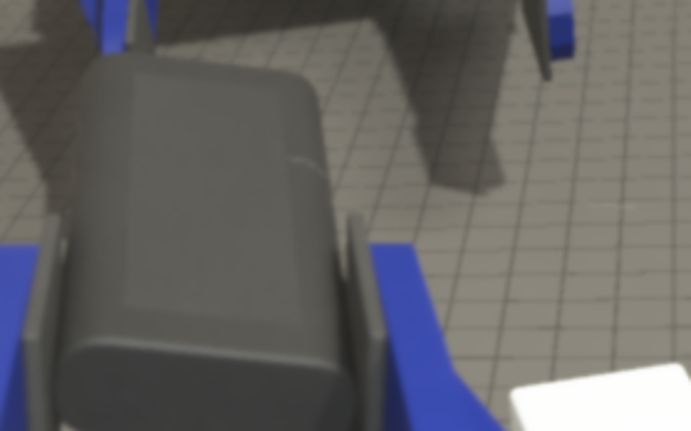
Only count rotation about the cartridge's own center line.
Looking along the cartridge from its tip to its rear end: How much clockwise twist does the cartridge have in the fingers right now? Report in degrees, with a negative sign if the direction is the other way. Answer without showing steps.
-8
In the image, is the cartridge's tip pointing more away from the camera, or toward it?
Away
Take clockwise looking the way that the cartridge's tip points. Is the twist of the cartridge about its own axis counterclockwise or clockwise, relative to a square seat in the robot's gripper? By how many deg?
8° clockwise
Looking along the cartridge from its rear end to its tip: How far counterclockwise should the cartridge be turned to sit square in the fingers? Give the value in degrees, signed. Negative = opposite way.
8
